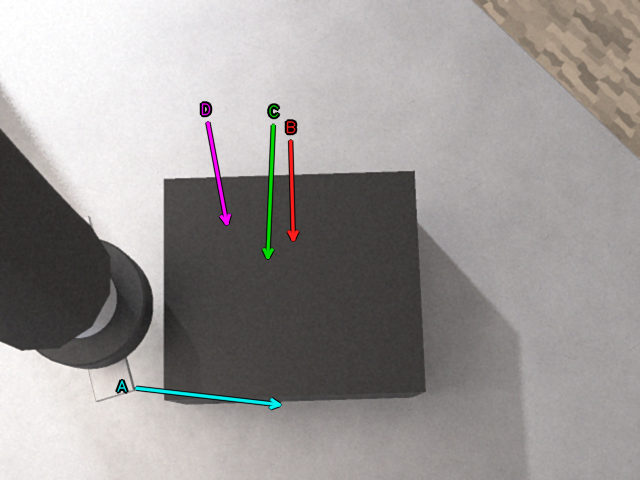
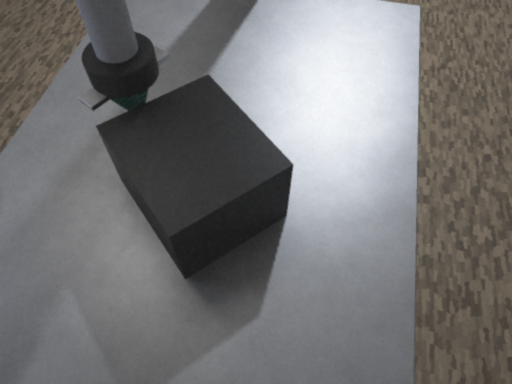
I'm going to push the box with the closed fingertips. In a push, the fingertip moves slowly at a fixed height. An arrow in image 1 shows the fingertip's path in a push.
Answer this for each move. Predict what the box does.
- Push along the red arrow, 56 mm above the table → It slides along with almost no turn.
